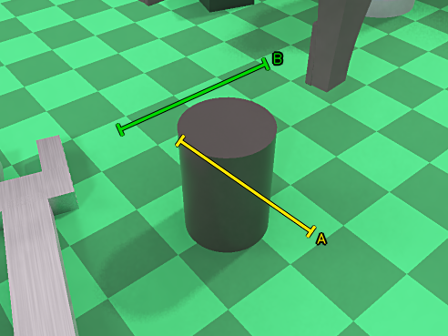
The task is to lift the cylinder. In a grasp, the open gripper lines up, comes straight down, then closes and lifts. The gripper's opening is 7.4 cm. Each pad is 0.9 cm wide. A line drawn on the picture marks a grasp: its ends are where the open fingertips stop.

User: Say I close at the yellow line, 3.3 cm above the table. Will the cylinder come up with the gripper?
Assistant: Yes.
